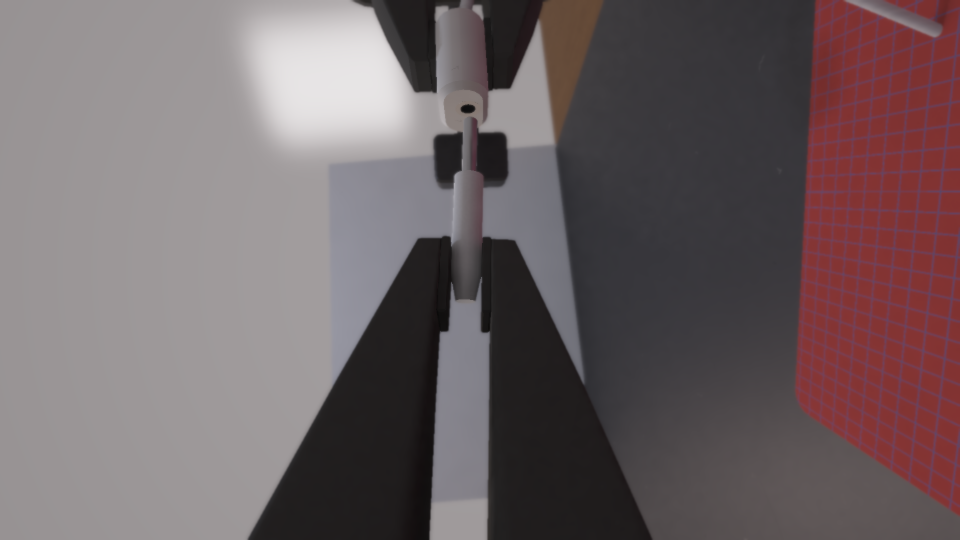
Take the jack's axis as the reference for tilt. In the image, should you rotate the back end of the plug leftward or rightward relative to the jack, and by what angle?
Rightward, 4°

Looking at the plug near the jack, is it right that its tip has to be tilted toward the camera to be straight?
Yes

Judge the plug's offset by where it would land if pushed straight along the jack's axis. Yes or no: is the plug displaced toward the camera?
Yes

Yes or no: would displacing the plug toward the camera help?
No

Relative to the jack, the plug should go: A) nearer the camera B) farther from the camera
B

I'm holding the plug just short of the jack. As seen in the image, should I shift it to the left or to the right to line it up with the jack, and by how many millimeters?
To the left, 0.7 mm
